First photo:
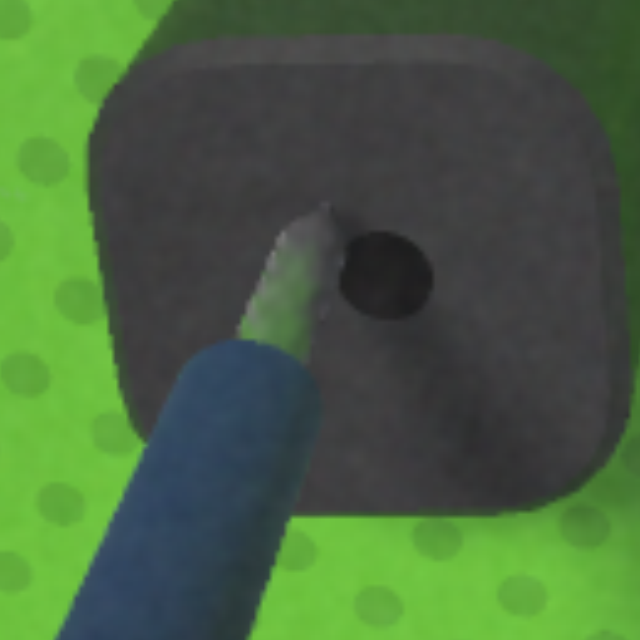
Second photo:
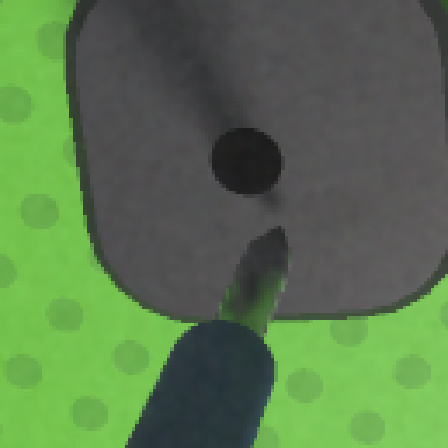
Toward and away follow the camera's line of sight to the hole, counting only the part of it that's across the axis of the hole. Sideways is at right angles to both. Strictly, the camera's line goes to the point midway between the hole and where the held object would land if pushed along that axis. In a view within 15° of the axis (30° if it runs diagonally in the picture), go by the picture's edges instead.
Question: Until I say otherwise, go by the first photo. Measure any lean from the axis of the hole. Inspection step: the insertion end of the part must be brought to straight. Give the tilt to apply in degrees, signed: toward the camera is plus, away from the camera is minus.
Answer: 3°
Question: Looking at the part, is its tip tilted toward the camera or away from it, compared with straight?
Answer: away
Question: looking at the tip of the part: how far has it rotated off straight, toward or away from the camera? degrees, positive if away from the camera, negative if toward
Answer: +3°
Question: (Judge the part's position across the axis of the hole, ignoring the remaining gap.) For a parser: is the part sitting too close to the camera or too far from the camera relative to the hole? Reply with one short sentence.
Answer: It is too close to the camera.
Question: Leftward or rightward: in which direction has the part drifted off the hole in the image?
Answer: Leftward
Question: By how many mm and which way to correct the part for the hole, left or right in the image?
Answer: 6 mm right
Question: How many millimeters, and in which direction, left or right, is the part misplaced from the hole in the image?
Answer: 6 mm, left
